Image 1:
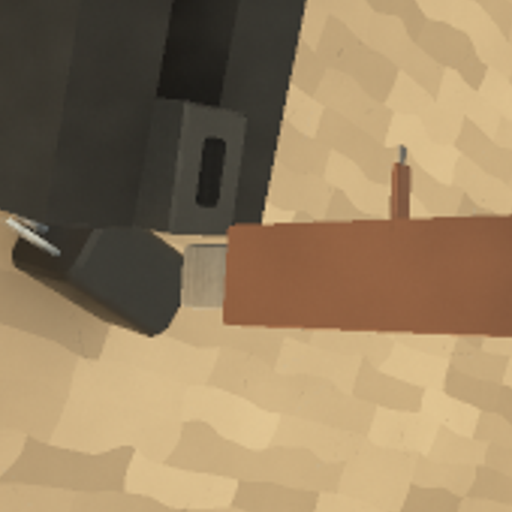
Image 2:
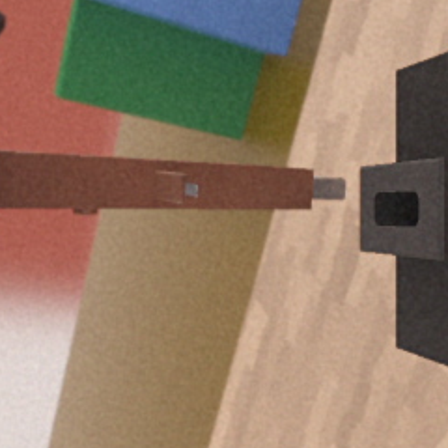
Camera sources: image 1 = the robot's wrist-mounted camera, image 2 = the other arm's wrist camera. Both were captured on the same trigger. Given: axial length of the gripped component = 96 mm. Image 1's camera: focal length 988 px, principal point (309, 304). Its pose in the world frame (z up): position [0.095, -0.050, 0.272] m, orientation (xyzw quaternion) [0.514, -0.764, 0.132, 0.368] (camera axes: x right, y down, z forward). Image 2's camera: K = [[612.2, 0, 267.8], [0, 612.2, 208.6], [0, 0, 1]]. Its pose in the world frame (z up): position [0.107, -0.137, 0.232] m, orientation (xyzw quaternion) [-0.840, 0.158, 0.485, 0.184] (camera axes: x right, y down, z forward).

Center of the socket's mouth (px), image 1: (211, 172)
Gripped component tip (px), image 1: (190, 276)
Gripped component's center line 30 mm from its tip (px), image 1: (449, 277)
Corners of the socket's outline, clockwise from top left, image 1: (204, 135), (227, 139), (217, 208), (194, 206)
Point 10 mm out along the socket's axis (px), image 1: (285, 185)
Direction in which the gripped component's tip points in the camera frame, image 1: [-0.81, -0.02, 0.59]
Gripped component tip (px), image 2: (327, 187)
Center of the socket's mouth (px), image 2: (395, 209)
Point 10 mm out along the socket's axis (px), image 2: (311, 209)
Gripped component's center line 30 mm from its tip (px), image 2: (77, 179)
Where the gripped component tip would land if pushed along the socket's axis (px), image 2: (337, 188)
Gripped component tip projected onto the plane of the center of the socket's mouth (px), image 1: (181, 274)
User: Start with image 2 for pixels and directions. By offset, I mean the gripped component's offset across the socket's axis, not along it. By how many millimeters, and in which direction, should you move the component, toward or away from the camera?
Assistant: 10.9 mm toward the camera
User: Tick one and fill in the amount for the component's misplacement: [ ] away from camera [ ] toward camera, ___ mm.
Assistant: Away from camera, 10.9 mm
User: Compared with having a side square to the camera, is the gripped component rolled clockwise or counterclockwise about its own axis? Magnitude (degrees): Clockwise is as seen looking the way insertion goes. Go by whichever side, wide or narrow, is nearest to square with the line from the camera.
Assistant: Clockwise, 3°
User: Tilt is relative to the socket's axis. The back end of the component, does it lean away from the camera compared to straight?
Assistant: No
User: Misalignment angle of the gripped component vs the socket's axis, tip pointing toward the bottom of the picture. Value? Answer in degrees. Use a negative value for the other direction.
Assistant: 0
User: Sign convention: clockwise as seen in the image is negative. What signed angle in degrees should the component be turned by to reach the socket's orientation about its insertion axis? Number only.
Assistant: 6
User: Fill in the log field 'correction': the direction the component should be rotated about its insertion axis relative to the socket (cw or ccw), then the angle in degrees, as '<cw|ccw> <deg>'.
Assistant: ccw 6
